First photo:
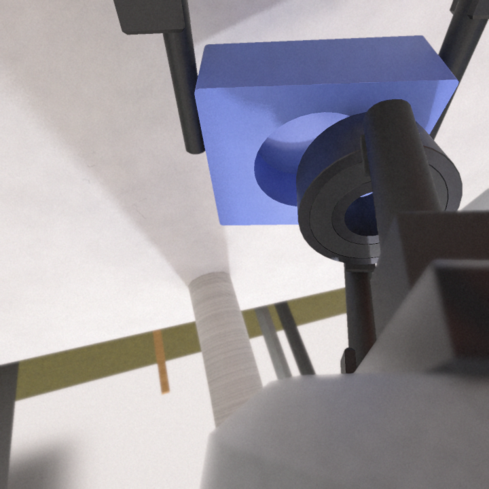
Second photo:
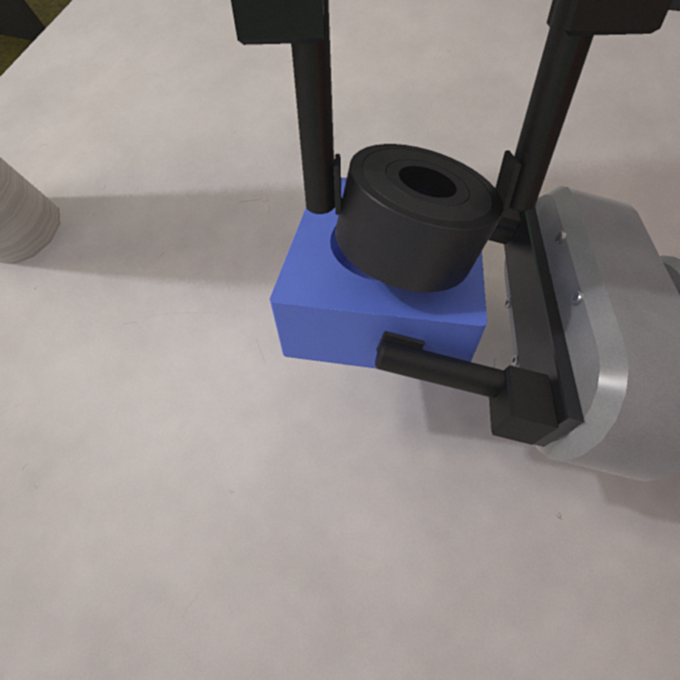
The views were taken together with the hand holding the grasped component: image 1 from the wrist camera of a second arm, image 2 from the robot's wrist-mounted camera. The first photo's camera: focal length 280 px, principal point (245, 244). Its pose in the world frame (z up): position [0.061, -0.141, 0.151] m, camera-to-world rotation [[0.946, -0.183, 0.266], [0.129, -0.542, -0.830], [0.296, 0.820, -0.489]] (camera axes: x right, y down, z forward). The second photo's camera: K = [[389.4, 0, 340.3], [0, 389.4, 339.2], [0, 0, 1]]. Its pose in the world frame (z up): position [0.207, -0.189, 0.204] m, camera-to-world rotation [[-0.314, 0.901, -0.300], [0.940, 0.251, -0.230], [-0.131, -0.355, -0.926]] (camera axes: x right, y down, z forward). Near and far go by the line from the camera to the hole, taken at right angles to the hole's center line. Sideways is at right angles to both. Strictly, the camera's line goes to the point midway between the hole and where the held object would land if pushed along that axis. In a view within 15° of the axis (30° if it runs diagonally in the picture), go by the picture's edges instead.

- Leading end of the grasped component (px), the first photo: (360, 177)
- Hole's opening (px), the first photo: (313, 167)
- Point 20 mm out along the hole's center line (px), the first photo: (319, 205)
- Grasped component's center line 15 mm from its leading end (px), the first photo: (369, 201)
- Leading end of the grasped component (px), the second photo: (403, 243)
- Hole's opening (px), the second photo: (392, 239)
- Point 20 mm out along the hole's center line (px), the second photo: (397, 191)
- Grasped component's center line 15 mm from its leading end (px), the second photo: (419, 203)
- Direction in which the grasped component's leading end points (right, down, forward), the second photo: [-0.20, 0.64, 0.74]
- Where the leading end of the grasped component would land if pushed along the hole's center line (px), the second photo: (400, 267)
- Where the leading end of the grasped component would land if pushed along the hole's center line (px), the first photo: (355, 158)
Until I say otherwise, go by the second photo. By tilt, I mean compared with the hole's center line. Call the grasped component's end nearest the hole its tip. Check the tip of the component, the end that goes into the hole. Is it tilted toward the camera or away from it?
Toward the camera
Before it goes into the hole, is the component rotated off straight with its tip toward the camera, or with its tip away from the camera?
It's rotated with its tip toward the camera.
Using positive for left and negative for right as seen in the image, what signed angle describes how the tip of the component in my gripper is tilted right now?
12°
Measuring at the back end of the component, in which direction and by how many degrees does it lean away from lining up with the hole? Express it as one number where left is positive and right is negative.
-12°
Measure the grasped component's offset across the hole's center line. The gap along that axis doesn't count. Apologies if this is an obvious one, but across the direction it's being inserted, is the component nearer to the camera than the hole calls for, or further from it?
nearer
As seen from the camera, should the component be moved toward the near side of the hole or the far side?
far
